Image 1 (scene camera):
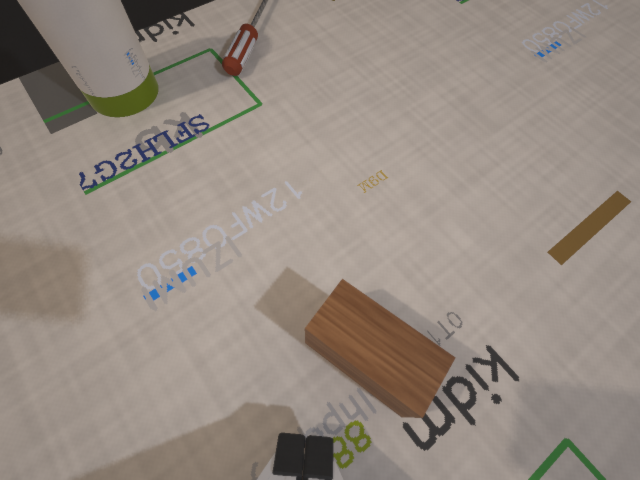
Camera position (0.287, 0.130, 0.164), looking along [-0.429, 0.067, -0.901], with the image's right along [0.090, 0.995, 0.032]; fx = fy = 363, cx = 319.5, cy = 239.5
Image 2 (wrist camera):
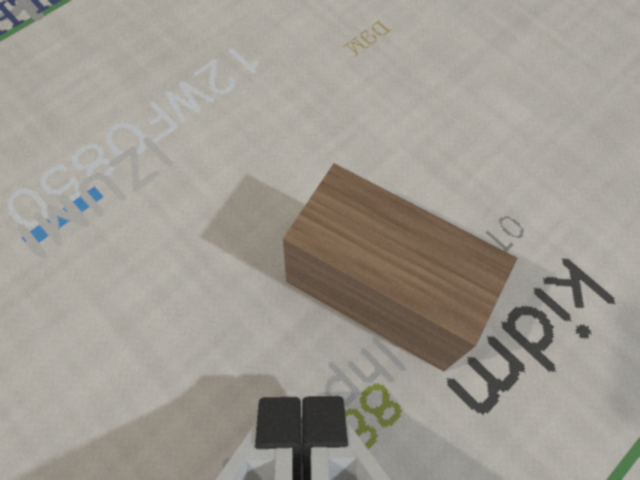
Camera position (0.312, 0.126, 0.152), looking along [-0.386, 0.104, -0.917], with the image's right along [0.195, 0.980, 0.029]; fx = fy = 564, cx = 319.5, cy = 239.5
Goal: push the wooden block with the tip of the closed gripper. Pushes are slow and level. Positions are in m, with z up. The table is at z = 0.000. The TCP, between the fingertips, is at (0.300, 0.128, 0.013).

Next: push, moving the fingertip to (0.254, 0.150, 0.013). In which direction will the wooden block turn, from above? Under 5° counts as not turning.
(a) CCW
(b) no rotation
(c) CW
c

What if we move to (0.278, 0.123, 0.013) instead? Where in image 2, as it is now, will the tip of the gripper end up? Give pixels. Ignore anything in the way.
(265, 341)

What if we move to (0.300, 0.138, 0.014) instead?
(343, 419)

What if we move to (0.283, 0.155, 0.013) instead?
(393, 338)
